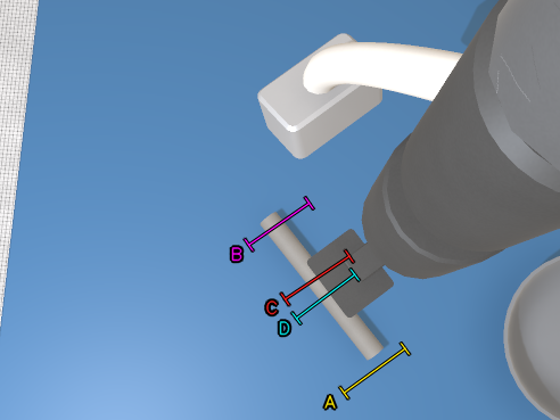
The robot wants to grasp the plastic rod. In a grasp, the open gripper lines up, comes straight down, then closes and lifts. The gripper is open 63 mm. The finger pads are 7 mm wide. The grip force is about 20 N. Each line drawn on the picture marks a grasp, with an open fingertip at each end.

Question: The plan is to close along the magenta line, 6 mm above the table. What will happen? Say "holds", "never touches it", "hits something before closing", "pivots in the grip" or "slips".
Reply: holds
